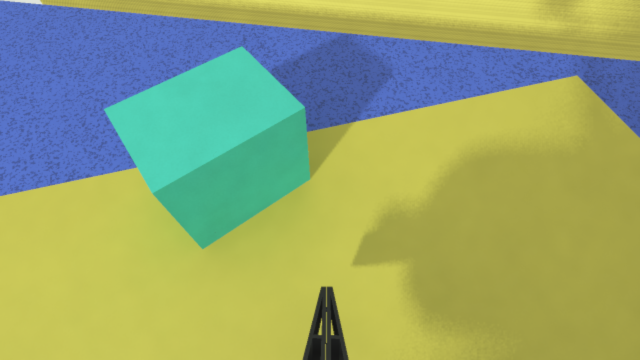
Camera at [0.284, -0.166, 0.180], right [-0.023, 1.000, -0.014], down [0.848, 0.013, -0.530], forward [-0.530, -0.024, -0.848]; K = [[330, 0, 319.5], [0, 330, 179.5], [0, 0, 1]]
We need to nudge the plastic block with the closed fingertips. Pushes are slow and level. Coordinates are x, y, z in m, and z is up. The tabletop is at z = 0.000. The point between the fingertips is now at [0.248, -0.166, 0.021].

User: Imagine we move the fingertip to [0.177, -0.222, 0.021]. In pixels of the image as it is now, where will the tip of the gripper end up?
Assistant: [233, 168]

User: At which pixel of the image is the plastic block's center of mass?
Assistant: [222, 149]

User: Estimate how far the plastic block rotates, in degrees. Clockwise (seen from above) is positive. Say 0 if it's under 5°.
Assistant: 0
